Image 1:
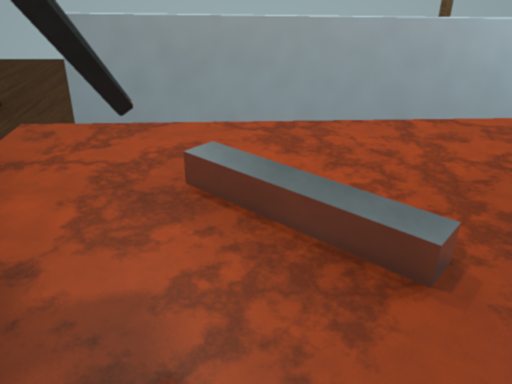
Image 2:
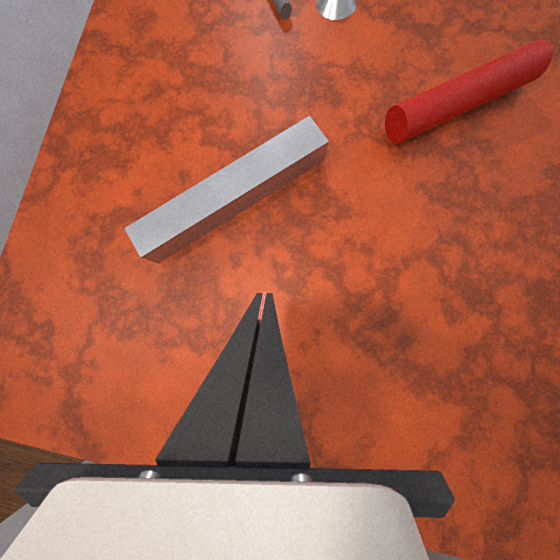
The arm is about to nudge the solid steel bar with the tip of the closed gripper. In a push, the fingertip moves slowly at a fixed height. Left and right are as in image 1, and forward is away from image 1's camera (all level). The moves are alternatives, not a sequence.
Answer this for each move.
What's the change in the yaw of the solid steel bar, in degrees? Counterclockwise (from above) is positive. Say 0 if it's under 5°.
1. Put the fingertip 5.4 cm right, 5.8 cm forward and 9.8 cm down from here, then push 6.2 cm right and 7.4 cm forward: -34
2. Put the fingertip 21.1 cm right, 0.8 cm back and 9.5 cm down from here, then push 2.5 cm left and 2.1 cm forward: 0
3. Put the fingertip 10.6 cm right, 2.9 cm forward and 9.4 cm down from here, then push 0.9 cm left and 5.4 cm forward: 0
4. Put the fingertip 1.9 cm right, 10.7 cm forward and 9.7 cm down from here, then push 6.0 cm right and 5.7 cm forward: -28
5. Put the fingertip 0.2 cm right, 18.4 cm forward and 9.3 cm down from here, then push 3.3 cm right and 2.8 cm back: 0
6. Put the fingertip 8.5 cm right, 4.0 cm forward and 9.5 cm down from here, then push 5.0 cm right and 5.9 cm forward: 27
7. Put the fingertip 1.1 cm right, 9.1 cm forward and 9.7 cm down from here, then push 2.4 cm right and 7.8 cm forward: -16
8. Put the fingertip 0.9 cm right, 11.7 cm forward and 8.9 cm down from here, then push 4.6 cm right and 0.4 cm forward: -9
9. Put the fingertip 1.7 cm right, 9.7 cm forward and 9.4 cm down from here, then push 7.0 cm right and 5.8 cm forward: -29
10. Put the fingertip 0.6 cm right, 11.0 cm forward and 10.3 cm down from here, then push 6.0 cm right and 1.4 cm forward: -14
